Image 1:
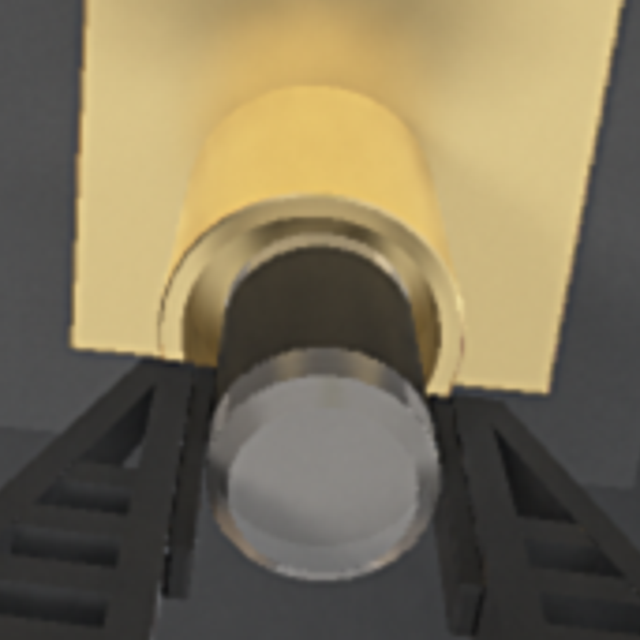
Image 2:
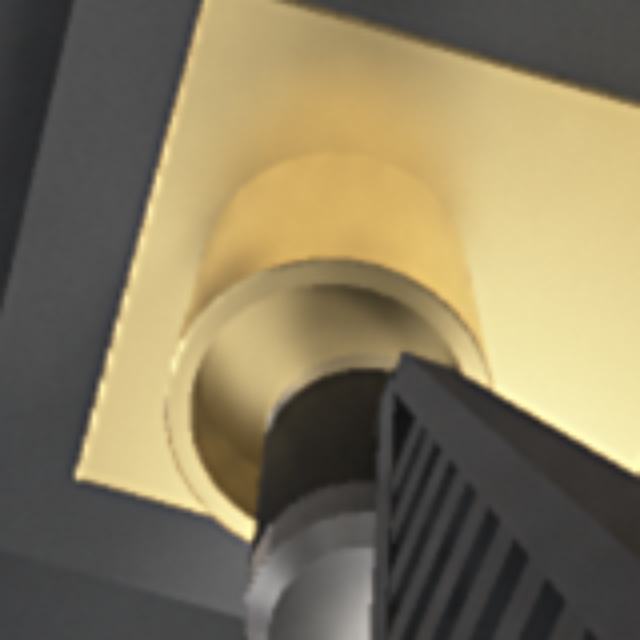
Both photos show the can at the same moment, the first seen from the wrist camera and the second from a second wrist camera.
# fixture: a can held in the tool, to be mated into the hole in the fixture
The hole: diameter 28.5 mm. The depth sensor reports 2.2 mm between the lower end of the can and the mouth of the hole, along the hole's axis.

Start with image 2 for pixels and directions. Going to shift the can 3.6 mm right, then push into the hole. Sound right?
Not yet. That move goes the wrong way. Shift the can 3.6 mm left. Then slide it straight in.
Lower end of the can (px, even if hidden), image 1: [316, 314]
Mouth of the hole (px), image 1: [310, 338]
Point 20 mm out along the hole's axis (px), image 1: [310, 423]
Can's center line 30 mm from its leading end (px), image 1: [321, 448]
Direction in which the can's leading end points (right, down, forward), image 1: [0.08, -0.40, 0.91]
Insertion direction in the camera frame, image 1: [0.08, -0.41, 0.91]
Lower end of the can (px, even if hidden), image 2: [364, 439]
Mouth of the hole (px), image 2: [328, 417]
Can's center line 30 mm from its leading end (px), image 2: [368, 587]
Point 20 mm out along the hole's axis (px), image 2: [325, 503]
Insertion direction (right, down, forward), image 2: [0.09, -0.40, 0.91]
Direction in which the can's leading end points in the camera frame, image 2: [0.08, -0.41, 0.91]
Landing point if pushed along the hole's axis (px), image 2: [364, 430]
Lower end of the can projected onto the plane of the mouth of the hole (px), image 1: [316, 306]

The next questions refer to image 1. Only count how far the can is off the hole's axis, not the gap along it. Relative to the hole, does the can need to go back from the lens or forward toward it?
Back from the lens, 3.8 mm.

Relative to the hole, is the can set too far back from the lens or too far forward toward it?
Too far forward toward the lens, 3.8 mm.
